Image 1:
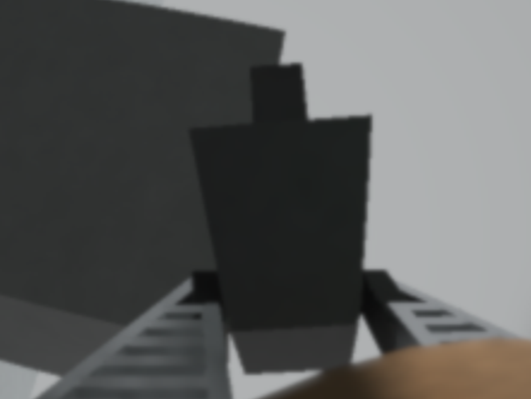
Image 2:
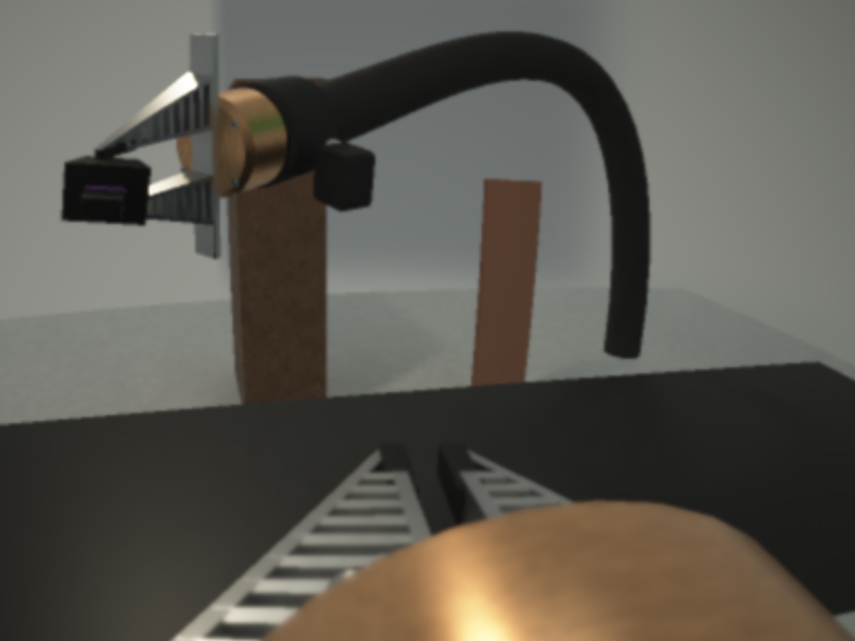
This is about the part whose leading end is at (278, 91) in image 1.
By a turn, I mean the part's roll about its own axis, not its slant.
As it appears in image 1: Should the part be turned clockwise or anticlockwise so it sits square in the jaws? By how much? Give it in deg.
clockwise, 9°
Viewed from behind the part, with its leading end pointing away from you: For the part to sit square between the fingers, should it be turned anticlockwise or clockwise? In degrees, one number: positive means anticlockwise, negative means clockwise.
-9
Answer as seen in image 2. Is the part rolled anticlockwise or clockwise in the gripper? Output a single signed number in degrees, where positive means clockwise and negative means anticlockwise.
9
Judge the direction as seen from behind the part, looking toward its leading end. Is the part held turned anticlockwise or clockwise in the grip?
anticlockwise
